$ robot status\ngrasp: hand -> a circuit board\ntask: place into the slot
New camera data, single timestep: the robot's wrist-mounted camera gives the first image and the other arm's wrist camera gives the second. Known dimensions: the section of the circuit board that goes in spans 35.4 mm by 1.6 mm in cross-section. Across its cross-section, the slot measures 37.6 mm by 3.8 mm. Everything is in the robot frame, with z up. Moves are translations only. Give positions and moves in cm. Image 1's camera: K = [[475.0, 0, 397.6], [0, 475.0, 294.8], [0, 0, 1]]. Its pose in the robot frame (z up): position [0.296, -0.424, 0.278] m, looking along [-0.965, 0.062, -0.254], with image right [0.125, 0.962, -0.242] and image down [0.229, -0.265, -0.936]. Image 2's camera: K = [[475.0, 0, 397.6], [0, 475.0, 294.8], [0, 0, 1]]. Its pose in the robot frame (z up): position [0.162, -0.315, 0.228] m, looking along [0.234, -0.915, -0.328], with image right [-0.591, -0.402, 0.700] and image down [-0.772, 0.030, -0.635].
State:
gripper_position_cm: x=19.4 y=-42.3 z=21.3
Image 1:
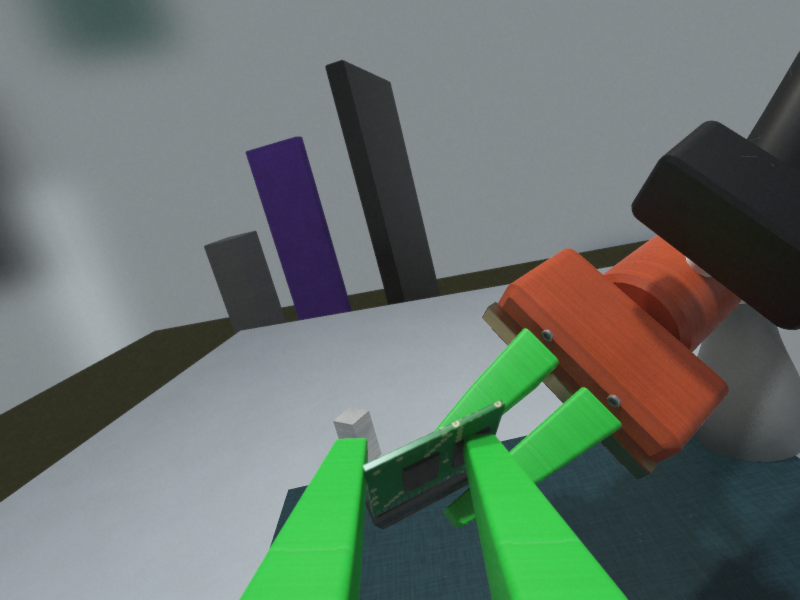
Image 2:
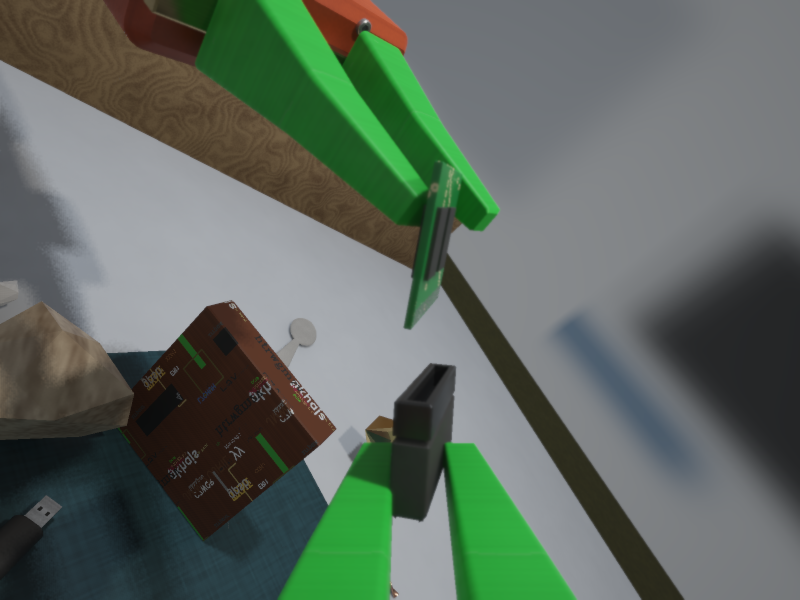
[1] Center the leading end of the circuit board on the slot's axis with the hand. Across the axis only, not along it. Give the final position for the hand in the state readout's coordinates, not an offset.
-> x=19.2 y=-42.3 z=21.5
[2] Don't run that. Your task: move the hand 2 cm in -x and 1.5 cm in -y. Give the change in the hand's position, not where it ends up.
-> x=-2.0 y=-1.5 z=0.0
